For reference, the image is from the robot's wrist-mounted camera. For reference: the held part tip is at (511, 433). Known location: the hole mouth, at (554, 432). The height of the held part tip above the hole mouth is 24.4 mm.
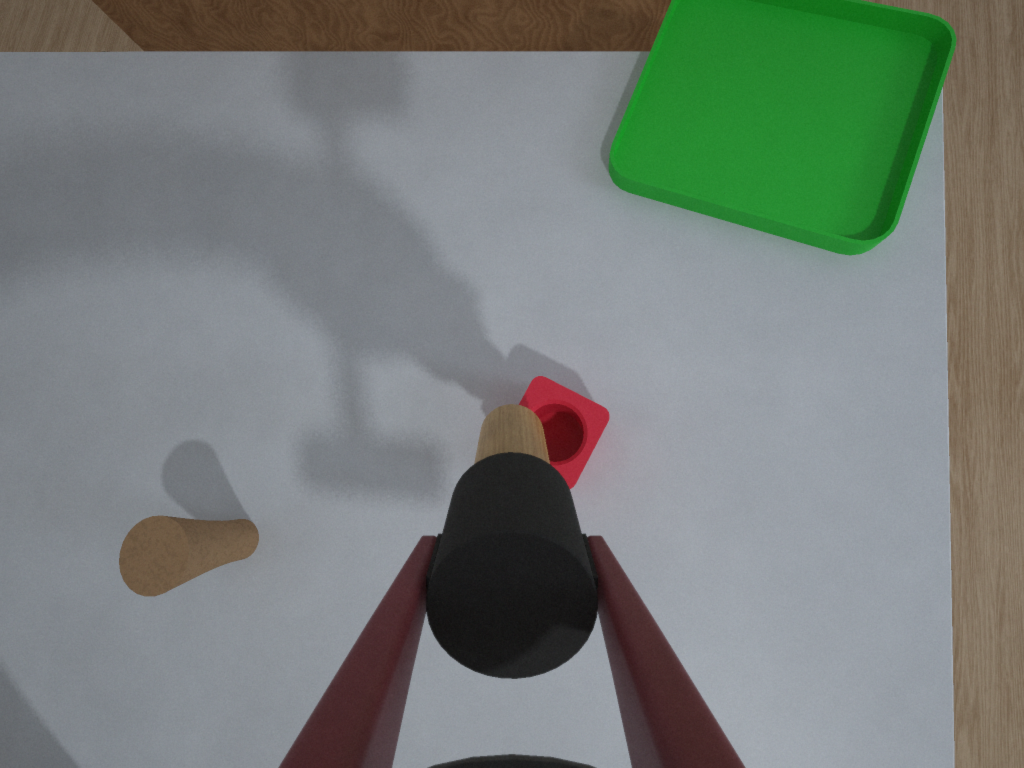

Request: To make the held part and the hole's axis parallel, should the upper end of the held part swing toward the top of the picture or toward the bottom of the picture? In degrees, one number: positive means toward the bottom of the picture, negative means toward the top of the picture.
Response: -24.1
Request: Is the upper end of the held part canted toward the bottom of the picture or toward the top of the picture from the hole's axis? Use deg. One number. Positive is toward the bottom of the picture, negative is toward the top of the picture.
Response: +24.1
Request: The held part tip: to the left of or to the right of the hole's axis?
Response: left
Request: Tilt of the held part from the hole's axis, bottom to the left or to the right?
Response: left
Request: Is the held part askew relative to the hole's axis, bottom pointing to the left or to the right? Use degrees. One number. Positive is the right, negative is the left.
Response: -7.1
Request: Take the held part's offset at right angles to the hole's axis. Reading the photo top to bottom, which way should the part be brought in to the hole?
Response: Toward the top
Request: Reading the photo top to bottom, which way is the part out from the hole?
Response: Toward the bottom
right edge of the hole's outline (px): (583, 431)
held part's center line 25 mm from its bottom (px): (511, 451)
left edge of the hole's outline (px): (525, 432)
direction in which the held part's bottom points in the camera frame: [0.00, -0.23, 0.97]
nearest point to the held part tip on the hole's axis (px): (551, 427)
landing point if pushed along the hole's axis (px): (517, 437)
